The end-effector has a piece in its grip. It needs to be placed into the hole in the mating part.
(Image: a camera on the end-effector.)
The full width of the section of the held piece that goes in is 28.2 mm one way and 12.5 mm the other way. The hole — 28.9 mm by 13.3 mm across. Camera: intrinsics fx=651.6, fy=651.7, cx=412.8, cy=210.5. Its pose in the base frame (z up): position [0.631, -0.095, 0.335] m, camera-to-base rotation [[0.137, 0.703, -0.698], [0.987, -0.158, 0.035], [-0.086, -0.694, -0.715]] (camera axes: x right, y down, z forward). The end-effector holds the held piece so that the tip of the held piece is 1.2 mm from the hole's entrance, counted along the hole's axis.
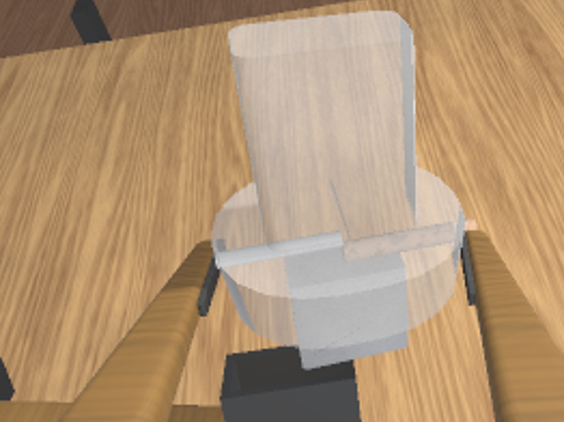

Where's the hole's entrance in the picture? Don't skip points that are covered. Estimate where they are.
[288, 366]

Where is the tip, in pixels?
[352, 342]

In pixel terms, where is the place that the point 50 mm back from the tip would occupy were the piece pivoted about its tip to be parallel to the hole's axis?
[331, 170]

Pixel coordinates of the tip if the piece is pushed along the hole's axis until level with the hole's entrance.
[352, 346]

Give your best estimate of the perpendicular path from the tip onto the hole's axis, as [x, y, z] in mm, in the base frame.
[4.7, -16.7, 3.0]

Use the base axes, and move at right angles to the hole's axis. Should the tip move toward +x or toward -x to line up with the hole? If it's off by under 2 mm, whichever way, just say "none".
+x

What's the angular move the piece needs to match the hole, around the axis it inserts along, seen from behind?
5 degrees clockwise

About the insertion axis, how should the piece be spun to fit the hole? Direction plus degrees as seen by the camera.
CW 5°

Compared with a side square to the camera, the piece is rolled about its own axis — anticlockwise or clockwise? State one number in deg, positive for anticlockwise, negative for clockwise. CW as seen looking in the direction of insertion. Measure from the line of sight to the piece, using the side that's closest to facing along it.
+7

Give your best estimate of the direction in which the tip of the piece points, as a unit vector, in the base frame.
[0.18, -0.09, -0.98]

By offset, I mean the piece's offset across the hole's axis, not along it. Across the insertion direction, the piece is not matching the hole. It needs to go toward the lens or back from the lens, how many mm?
Toward the lens, 3.5 mm.

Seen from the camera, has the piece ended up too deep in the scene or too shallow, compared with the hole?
Too deep

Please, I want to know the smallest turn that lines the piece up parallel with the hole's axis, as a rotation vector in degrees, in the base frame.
[1, -10, 1]

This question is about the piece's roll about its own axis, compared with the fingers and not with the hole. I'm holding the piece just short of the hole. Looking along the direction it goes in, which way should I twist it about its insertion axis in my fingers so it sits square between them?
Clockwise

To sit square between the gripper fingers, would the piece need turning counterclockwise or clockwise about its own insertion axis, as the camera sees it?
Clockwise

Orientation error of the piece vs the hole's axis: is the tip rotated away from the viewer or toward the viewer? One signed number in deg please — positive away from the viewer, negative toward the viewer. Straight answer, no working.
+10
